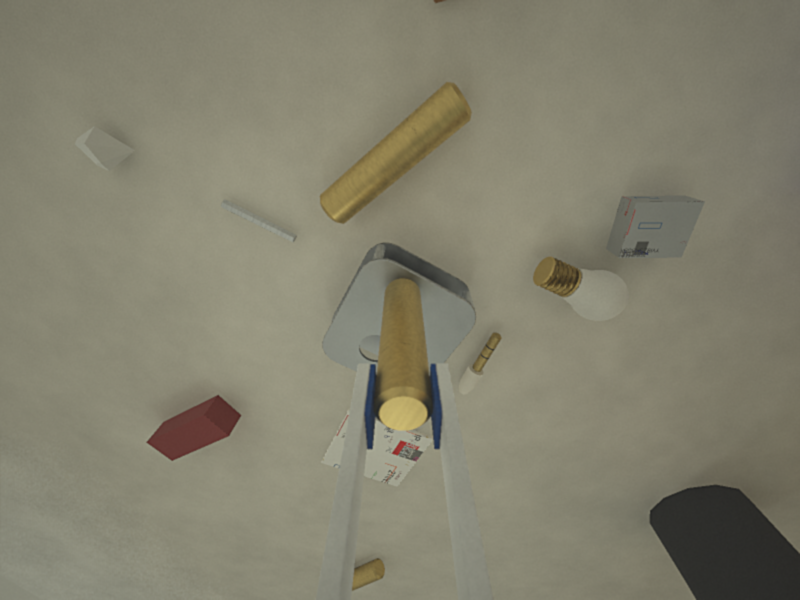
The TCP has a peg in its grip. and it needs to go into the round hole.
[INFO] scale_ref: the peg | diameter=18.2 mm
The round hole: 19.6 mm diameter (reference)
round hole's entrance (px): [375, 348]
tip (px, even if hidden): [402, 293]
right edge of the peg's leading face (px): [416, 294]
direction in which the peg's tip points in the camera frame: [0.00, -0.47, 0.88]
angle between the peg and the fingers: 0 deg
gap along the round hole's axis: 2 mm
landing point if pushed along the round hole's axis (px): [402, 291]
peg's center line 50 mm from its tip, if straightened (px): [396, 355]
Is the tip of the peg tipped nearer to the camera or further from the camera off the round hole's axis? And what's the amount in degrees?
further, 1 deg
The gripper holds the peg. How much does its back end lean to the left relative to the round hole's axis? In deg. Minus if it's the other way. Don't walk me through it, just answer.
-3
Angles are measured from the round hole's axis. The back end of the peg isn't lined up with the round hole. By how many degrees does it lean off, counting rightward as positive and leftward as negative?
+3°
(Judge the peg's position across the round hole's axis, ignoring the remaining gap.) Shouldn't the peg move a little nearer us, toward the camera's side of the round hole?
No
